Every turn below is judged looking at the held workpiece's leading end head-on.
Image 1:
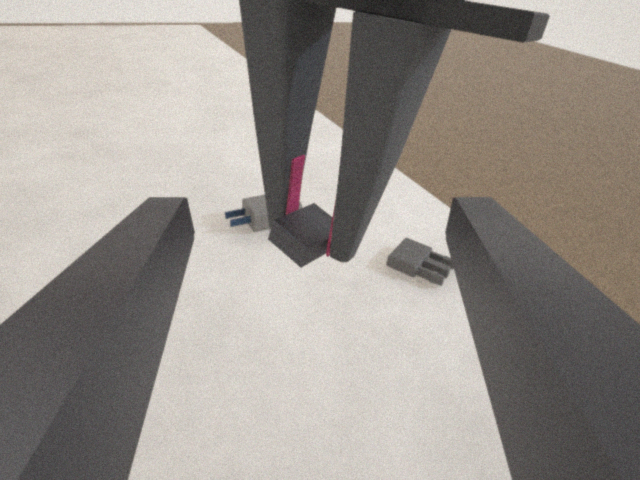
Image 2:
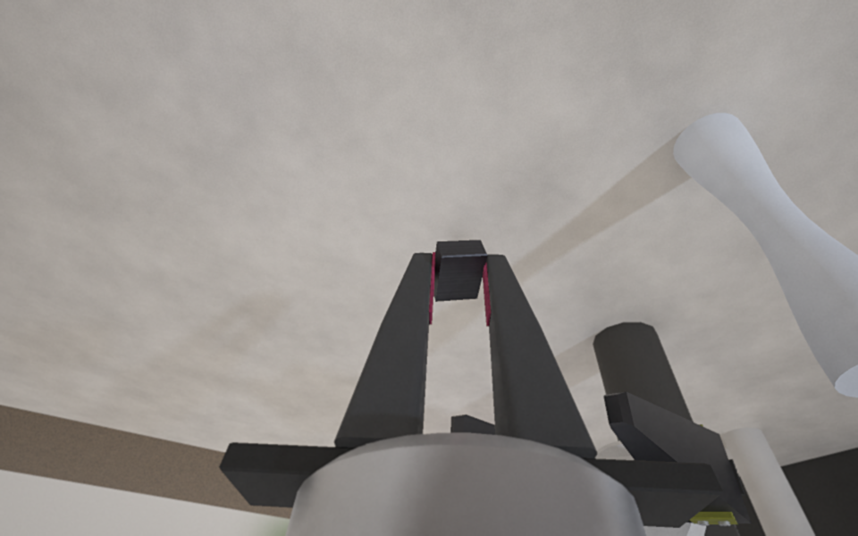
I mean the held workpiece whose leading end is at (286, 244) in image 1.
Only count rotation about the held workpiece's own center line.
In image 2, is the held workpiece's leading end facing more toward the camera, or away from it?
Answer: away
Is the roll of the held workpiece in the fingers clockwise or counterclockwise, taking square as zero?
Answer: clockwise
